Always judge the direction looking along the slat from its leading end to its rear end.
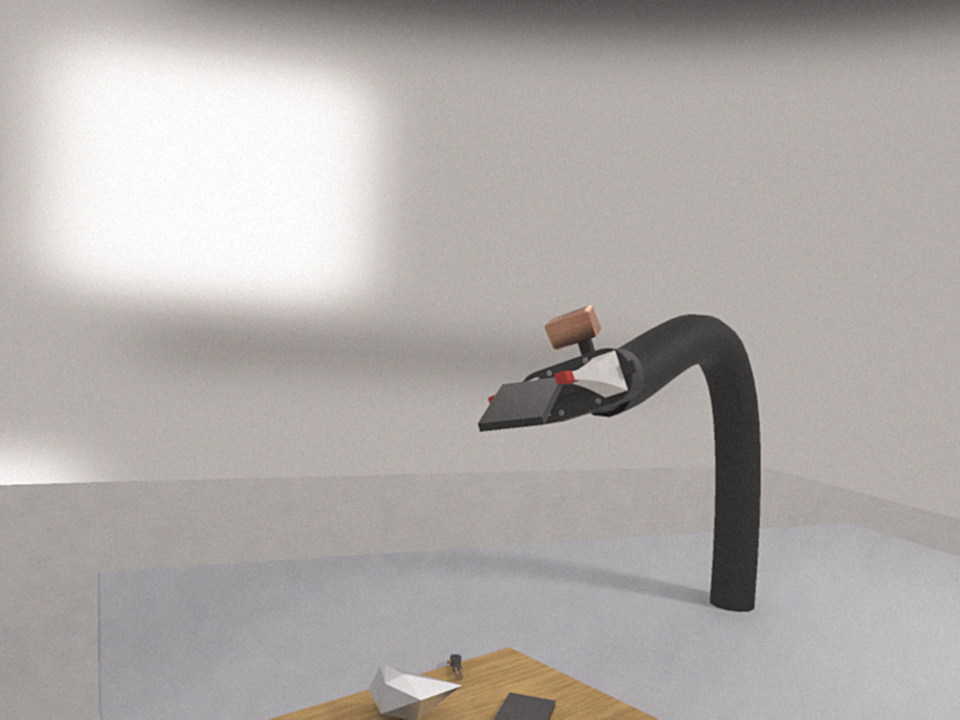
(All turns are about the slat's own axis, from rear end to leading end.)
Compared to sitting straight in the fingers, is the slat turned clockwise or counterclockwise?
clockwise
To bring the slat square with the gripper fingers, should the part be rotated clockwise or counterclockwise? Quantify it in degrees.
counterclockwise, 11.9°
